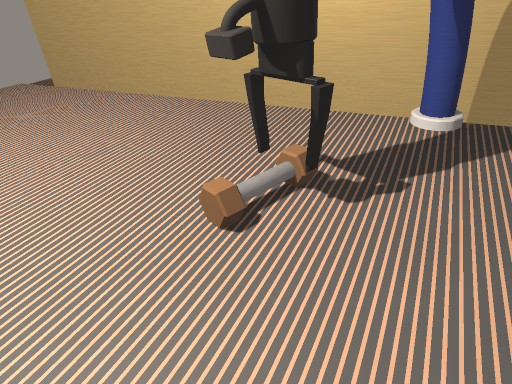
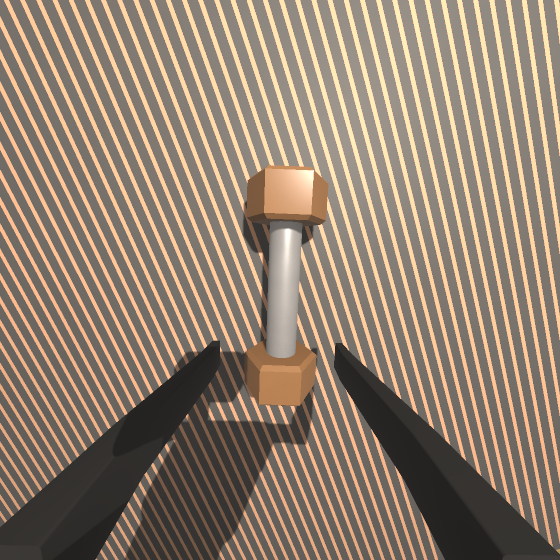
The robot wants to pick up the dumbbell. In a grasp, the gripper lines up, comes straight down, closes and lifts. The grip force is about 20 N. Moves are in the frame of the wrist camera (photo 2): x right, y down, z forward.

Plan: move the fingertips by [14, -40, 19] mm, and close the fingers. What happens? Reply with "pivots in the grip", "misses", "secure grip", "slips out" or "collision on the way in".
secure grip
